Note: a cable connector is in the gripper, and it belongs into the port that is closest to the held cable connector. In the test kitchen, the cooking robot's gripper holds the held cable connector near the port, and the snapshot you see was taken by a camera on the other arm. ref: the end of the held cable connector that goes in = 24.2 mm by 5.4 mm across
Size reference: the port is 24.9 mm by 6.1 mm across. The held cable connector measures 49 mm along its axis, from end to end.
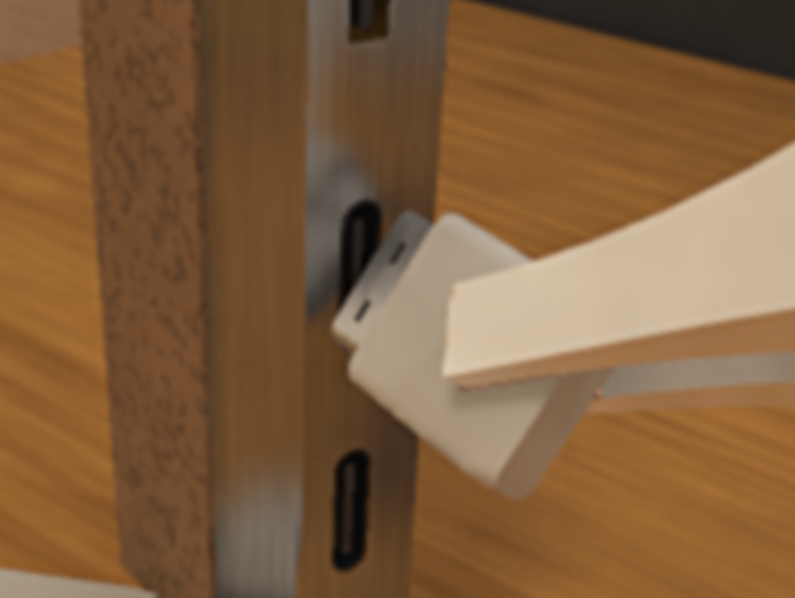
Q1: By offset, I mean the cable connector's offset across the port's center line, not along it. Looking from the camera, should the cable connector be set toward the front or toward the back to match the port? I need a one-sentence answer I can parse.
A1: It should be set toward the back.

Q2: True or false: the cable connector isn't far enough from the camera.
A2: True

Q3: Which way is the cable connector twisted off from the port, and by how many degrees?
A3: Clockwise, 36°

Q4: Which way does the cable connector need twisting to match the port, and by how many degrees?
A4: Counterclockwise, 36°

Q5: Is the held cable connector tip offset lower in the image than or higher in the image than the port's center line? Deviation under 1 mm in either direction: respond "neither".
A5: Higher

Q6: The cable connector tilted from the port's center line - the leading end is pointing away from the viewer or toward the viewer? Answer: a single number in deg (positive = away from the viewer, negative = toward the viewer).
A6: 0
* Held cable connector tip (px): (375, 277)
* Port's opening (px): (359, 277)
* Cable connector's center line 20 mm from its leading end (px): (445, 327)
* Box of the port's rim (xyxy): [342, 203, 377, 348]

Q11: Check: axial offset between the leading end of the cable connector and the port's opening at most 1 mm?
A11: No
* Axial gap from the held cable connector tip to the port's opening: 4.6 mm
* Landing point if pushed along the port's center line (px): (360, 267)
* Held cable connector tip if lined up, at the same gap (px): (374, 287)
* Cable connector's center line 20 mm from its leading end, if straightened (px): (446, 325)
